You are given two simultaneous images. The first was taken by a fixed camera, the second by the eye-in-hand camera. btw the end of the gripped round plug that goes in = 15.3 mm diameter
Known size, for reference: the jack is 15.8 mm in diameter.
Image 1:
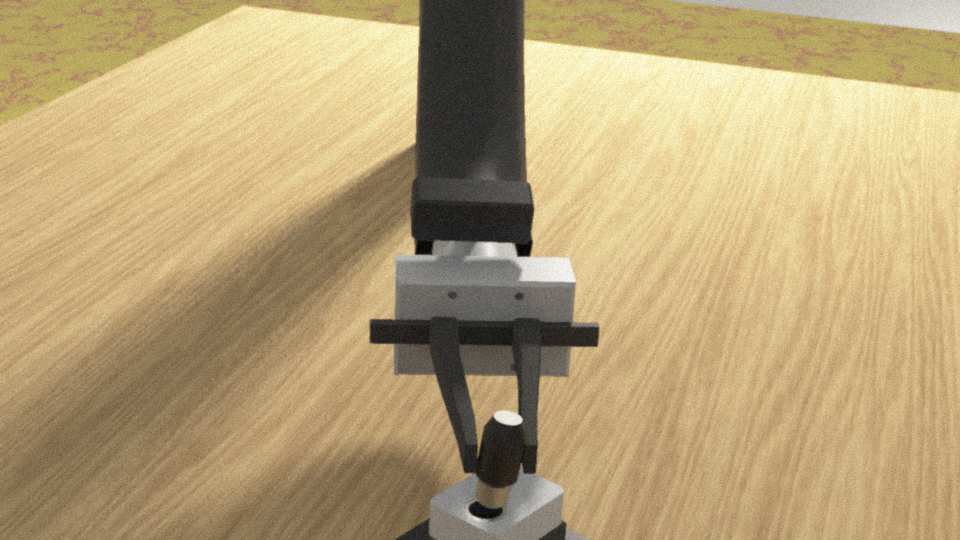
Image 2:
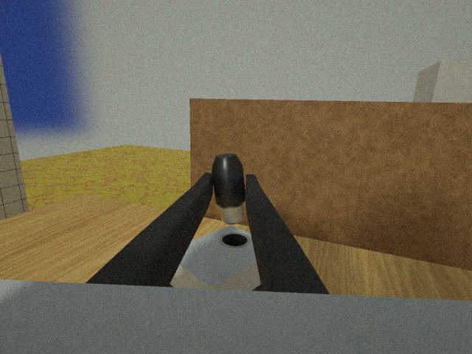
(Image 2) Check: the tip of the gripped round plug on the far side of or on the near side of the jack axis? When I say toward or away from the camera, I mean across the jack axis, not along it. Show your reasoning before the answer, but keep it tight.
Image 2: tip at (233, 220), jack at (234, 239)
Image 1: tip at (490, 502), jack at (485, 509)
Let g be the gap along the axis, d the offset away from image 2's camera, and s the offset to the right in image 2
s ≈ -1.4 mm
In image 2 it looks 11.7 mm out along the axis: 0.88 g + 0.48 d = 11.7
In image 1 it looks 3.4 mm out along the axis: 0.84 g - 0.54 d - 0.06 s = 3.4
Solving: g = 9.0 mm, d = 7.9 mm
Final answer: far side

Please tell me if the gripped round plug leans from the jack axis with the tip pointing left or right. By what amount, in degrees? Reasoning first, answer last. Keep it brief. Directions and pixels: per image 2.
Tip at (233, 220)
30 mm back along its center line: (228, 175)
If it were straight, that would be at (234, 175)
The difference has a component of 6.3 px left
At about 1.64 px/mm, that's 6.3 / 1.64 = 3.8 mm
Its upper end leans asin(3.8 / 30) = 7° that way, so its tip points right
Final answer: right, 7°

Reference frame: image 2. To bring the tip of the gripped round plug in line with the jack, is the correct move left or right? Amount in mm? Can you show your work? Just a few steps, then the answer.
Tip at (233, 220), jack at (234, 239)
Gap along the axis ≈ 9.1 mm
Pushed straight in, it lands at (232, 233)
Its miss has a component of 2.2 px left
Scale that way ≈ 1.58 px/mm
Offset = 2.2 / 1.58 = 1.4 mm
Final answer: right, 1.4 mm
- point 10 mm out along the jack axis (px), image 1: (486, 490)
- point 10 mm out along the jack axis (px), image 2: (235, 224)
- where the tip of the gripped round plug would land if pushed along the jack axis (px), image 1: (490, 519)

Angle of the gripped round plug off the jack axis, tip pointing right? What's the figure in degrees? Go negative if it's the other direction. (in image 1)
-7

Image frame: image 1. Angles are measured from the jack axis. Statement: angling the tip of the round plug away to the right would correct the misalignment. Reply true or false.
true
